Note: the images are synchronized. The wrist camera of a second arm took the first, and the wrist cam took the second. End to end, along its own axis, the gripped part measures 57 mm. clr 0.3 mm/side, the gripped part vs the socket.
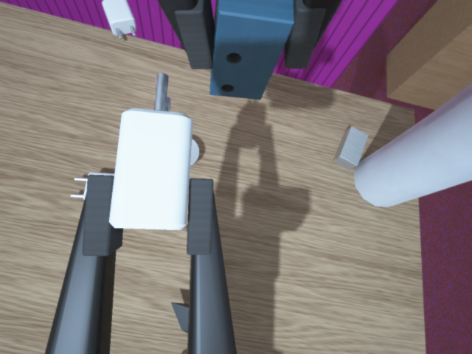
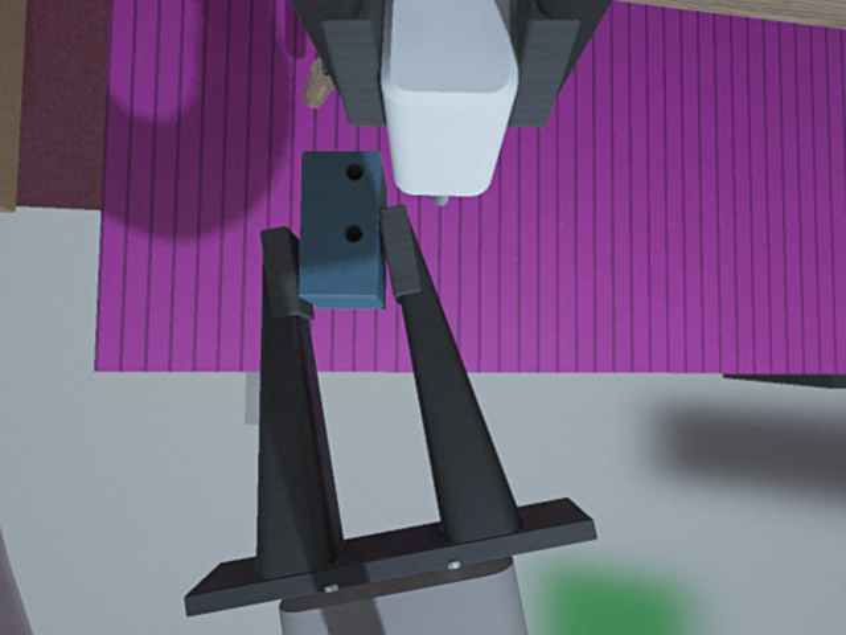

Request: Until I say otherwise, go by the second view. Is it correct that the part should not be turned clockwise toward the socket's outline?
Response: Yes
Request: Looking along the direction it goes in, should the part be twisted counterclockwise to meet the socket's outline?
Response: Yes.
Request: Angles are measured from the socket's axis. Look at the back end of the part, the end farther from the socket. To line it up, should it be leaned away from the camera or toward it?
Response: Toward it
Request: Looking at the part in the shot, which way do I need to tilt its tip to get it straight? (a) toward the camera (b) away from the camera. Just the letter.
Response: b
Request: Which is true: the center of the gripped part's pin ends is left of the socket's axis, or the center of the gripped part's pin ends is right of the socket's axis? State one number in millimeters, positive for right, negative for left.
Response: 27.0
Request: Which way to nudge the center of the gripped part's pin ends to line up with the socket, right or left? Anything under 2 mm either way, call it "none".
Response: left
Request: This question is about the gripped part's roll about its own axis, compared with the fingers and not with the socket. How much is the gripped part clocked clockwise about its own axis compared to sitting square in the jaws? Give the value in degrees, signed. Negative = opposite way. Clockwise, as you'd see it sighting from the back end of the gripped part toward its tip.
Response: 0.1
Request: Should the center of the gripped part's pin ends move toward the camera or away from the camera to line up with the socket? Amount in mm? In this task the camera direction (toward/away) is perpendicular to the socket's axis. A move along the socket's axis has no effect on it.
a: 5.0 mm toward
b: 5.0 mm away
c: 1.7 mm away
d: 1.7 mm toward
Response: a
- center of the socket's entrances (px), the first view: (230, 74)
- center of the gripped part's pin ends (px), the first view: (164, 87)
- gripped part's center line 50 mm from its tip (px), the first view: (153, 209)
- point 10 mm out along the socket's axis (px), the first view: (229, 97)
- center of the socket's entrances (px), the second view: (354, 202)
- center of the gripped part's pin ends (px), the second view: (441, 169)
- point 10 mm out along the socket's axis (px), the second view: (349, 190)
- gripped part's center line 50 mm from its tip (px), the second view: (449, 47)
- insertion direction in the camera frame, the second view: [0.01, 0.09, 1.00]
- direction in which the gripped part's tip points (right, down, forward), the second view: [0.01, 0.18, 0.98]
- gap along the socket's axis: 2.8 mm
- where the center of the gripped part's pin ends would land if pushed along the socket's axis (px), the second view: (440, 172)
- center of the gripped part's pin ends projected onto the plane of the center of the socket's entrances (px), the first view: (165, 81)
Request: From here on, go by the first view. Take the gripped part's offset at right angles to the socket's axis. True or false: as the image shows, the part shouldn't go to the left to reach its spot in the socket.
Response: True
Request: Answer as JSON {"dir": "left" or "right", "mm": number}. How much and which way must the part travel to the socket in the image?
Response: {"dir": "right", "mm": 25.6}
